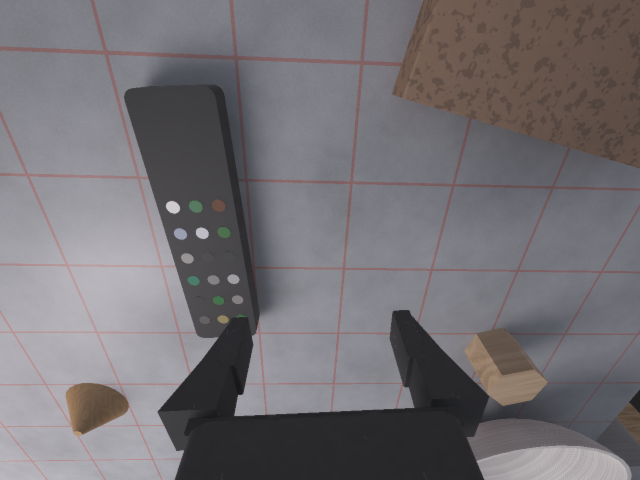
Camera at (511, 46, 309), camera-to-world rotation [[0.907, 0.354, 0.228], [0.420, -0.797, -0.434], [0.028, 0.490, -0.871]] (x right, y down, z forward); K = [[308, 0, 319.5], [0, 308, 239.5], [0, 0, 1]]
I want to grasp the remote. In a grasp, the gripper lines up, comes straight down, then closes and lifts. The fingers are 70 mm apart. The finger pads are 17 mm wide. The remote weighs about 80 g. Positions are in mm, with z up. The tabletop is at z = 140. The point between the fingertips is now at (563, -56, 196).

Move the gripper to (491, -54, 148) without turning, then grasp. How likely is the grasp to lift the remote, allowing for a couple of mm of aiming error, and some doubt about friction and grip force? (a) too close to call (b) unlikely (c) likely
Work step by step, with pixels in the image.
Open fingertips: (148, 230) and (269, 225)
Their height above the table: 8 mm
Way in: clear.
The fingers overlap it by 9 mm from their tips.
Width at the pads: 40 mm
Once gripped, the pads press on it head-on.
Weight: about 80 g
Center of mass: (208, 232), 3 mm horizontally from the middle of where it's gripped
The pads can hold that.
Answer: c

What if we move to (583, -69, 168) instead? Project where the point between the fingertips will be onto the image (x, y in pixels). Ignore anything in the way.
(341, 318)

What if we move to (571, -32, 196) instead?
(357, 299)

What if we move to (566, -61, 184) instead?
(322, 318)

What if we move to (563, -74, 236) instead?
(305, 429)
